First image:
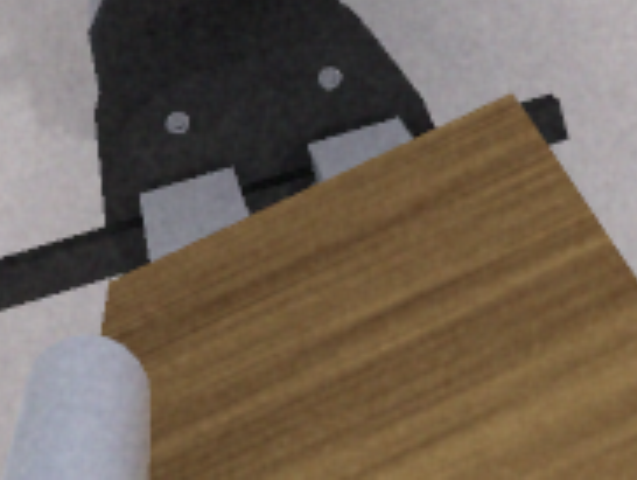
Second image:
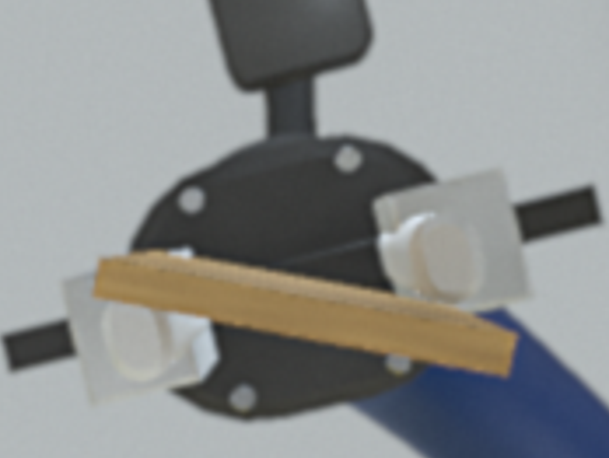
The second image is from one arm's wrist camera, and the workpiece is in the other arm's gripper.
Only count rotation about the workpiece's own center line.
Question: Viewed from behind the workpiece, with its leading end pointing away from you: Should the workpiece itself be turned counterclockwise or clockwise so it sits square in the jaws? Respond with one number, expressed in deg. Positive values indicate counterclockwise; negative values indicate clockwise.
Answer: -25
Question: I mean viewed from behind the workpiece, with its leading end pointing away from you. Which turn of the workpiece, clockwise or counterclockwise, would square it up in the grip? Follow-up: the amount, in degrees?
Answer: clockwise, 25°
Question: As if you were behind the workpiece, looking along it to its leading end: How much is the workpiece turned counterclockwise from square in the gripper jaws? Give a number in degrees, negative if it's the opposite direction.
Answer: 25
